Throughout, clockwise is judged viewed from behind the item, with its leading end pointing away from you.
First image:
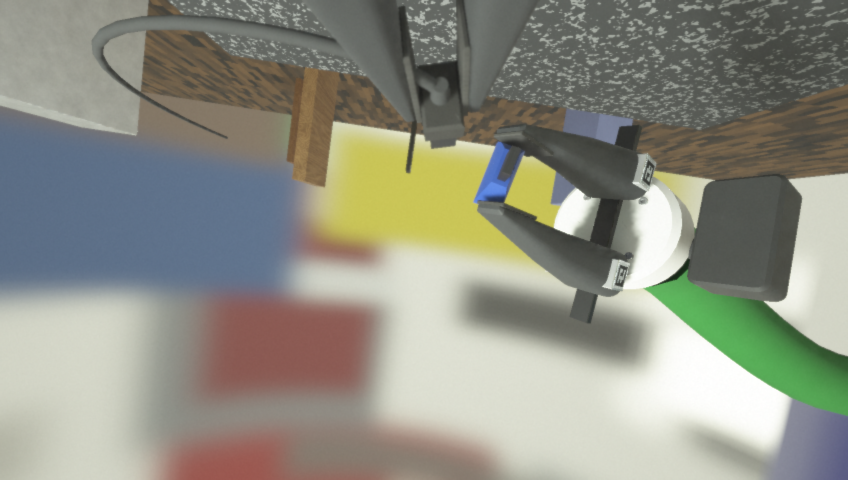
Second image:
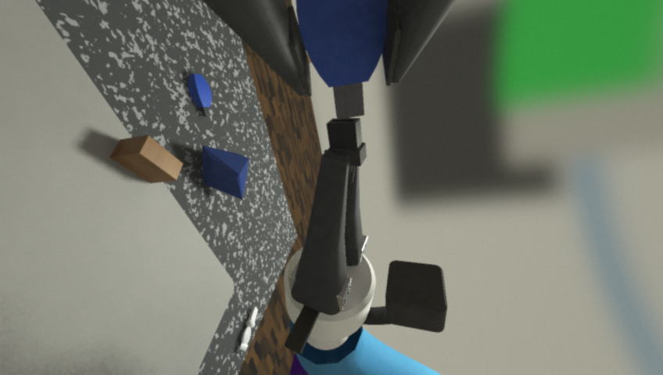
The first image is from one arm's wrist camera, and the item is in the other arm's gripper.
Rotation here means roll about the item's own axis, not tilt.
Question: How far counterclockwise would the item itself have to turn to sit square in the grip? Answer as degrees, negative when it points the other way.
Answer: -7.5
